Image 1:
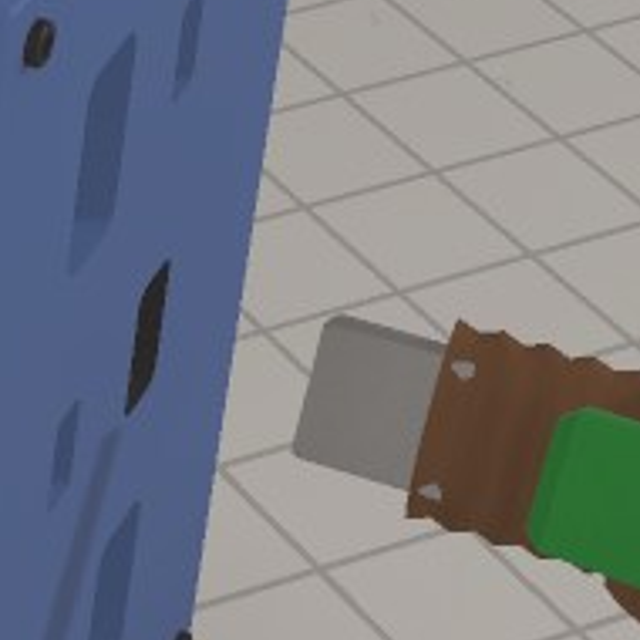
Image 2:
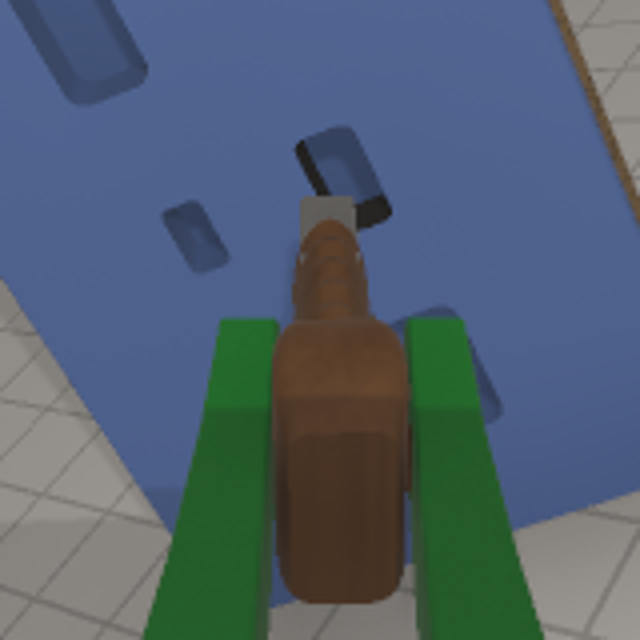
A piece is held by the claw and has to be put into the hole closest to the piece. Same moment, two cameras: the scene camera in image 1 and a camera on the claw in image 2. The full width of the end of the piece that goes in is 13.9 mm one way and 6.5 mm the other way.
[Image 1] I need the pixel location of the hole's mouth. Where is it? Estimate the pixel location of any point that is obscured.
[147, 337]
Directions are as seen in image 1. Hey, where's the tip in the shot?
[313, 383]
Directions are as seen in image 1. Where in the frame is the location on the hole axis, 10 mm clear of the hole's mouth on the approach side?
[243, 369]
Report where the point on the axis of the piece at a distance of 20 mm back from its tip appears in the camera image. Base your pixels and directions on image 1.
[519, 444]
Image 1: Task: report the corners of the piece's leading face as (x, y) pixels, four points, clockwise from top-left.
[323, 324], [336, 314], [304, 442], [290, 454]
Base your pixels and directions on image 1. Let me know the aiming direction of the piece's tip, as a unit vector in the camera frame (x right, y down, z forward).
[-0.89, -0.26, 0.38]
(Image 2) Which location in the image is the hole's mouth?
[344, 181]
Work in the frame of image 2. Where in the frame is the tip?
[327, 243]
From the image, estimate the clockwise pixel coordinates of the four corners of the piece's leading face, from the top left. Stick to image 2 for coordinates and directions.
[300, 196], [352, 194], [352, 289], [302, 290]
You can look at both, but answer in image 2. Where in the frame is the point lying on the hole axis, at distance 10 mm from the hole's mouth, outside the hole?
[344, 220]
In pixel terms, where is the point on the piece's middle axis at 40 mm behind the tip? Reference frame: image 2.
[340, 461]
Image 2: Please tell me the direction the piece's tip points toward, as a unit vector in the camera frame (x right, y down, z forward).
[-0.02, -0.45, 0.89]
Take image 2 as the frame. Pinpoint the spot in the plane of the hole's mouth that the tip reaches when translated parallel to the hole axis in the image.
[328, 172]
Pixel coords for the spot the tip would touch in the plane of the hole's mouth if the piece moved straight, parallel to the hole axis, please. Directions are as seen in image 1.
[144, 329]
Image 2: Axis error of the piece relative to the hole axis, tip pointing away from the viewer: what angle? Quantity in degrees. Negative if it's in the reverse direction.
1
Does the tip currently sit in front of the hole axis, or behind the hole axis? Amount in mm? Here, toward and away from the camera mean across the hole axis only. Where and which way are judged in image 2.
in front, 1.2 mm
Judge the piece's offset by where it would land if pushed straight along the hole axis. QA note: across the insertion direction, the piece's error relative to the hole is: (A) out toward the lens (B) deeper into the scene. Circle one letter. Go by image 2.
A
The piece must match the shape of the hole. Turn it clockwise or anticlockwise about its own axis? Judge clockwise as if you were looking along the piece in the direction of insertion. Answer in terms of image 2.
anticlockwise
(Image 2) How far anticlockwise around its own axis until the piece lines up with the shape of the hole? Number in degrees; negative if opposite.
24
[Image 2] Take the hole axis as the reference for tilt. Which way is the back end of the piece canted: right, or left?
It's canted right.
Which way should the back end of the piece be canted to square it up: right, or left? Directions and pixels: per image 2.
It should be canted left.
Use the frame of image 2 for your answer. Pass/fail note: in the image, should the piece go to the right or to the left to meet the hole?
To the right
